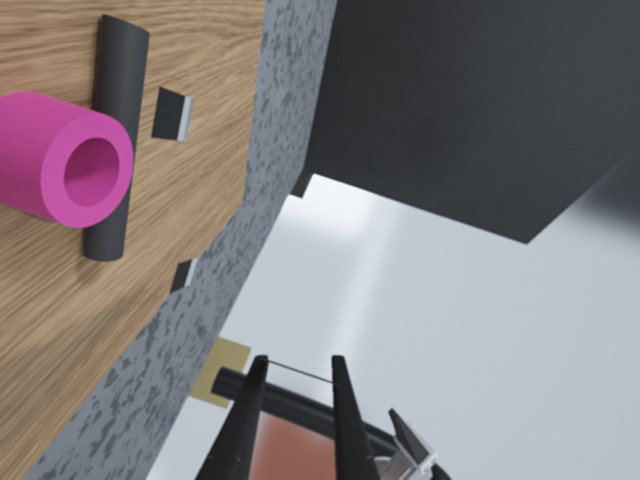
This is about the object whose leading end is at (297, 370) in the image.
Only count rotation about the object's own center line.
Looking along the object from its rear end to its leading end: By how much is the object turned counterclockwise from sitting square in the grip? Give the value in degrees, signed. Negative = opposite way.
-17

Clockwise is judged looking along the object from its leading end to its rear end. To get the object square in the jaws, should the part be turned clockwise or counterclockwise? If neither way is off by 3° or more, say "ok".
Clockwise

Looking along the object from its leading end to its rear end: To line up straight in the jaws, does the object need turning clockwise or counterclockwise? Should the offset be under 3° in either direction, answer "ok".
Clockwise

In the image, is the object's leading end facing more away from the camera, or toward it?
Away
